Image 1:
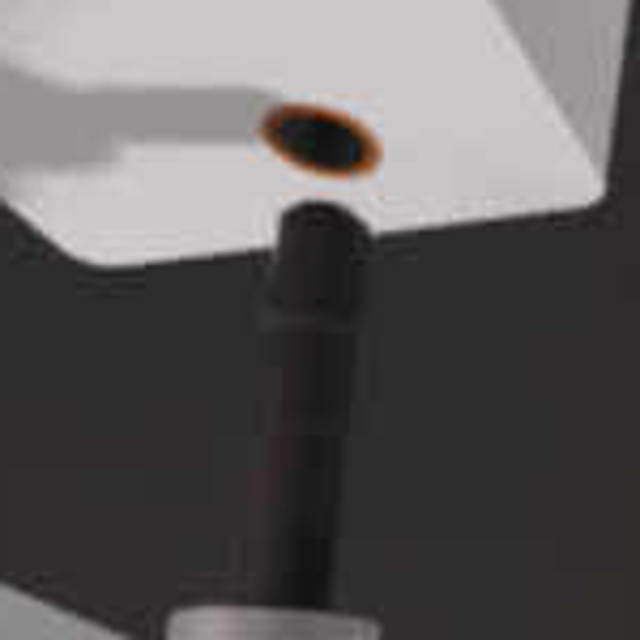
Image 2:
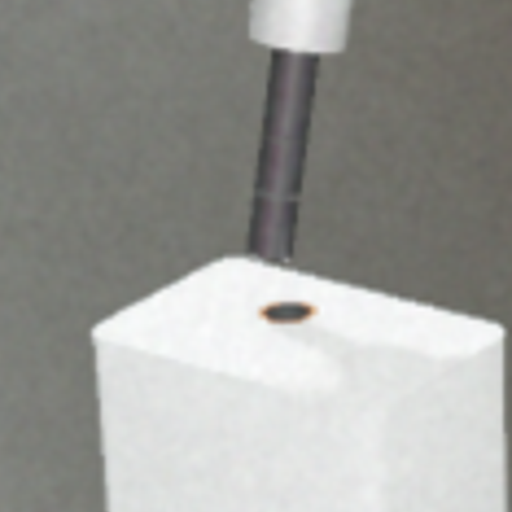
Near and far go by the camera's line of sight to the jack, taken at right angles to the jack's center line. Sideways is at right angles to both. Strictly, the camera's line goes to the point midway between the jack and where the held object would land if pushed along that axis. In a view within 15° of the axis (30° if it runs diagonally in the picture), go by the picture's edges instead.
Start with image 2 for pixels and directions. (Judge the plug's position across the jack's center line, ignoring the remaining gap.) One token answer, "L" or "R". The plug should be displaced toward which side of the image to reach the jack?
R
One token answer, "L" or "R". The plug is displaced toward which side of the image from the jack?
L
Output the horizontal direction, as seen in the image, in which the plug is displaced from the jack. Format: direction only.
left
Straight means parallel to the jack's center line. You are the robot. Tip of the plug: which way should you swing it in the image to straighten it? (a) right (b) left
a
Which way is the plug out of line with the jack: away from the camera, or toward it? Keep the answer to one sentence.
It is out of line away from the camera.
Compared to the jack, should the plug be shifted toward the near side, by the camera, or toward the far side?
Toward the near side, 0.9 mm.
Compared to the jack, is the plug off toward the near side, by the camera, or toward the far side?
Toward the far side, 0.9 mm.
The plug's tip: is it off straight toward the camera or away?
Toward, by 9°.
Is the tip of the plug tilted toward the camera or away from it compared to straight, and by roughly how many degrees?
Toward the camera, 9°
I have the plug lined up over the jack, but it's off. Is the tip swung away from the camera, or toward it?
Toward the camera.
